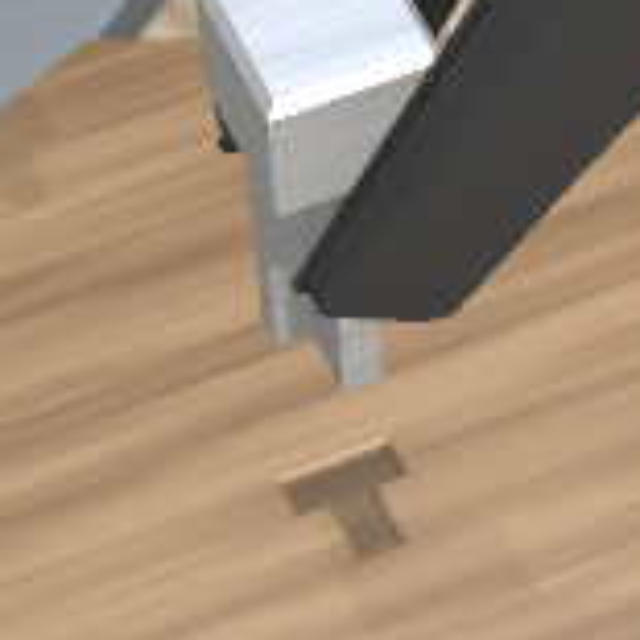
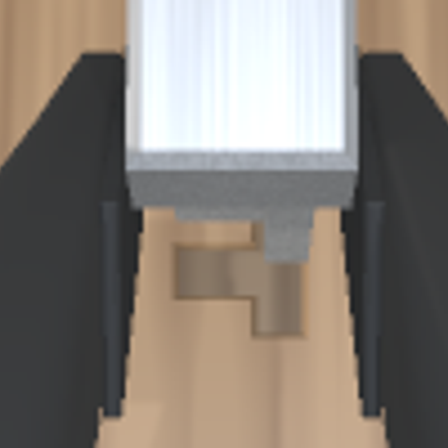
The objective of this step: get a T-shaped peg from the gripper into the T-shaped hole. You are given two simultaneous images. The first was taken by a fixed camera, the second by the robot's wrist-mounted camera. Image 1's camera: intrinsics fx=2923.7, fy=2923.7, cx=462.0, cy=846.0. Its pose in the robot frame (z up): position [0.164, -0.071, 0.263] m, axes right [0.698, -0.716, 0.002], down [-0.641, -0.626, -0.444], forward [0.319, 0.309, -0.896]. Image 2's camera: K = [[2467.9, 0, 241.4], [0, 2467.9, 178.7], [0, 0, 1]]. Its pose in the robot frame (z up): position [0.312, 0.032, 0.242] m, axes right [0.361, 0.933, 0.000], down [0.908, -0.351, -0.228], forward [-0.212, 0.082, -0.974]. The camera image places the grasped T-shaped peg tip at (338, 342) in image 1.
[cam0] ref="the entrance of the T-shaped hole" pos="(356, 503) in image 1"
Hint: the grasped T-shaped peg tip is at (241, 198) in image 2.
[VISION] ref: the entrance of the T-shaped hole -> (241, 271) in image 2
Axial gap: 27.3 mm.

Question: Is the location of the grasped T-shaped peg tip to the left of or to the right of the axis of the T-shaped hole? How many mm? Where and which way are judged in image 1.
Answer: left, 1 mm
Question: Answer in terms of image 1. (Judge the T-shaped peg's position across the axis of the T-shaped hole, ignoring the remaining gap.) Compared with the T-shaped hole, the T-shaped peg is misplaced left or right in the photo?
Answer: Left
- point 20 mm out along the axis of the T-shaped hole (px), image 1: (349, 386)
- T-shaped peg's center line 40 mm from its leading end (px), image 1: (320, 39)
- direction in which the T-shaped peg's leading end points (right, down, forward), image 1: [0.00, 0.44, 0.90]
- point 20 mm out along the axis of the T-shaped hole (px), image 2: (241, 226)
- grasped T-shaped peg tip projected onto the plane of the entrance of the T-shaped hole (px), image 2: (241, 262)
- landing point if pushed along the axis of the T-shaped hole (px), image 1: (348, 505)
